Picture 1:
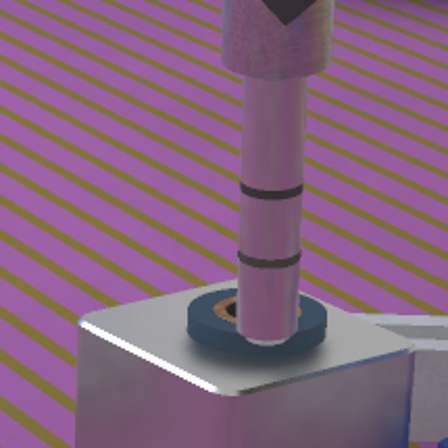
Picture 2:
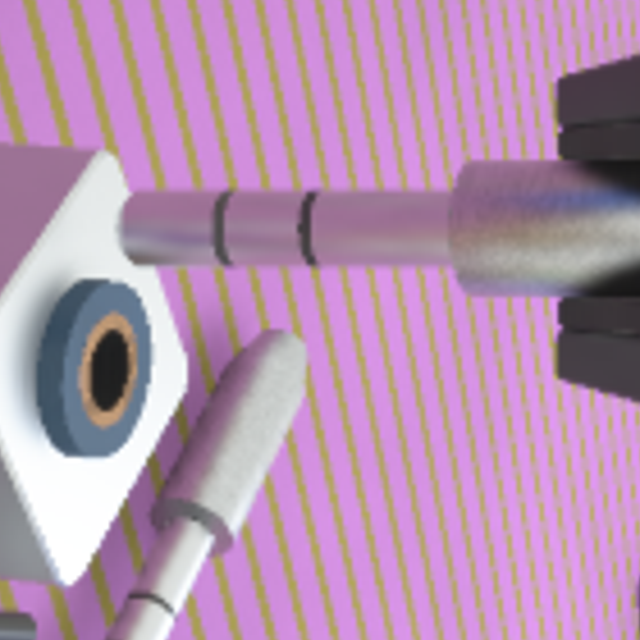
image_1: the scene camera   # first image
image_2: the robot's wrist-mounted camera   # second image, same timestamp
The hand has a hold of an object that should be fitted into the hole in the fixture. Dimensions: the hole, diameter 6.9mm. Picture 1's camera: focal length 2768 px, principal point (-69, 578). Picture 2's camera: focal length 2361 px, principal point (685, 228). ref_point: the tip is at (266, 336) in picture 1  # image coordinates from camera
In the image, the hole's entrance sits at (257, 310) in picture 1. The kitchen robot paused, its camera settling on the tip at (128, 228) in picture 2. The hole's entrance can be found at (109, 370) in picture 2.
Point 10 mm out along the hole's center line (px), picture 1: (262, 222)
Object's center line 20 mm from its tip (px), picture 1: (272, 155)
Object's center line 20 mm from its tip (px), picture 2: (354, 228)
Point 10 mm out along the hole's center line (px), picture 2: (218, 380)
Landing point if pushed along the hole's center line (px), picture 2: (111, 227)
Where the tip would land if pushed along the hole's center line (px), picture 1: (265, 350)

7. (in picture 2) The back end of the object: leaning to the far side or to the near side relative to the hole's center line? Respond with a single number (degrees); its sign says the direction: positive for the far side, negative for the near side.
1

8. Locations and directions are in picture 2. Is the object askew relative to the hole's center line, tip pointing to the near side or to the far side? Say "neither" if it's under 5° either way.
neither

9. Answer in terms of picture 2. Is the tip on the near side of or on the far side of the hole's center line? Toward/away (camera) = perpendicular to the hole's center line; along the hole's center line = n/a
Near side

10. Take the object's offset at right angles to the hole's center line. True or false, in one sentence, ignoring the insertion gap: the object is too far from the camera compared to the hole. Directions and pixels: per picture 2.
False, it is not too far from the camera.
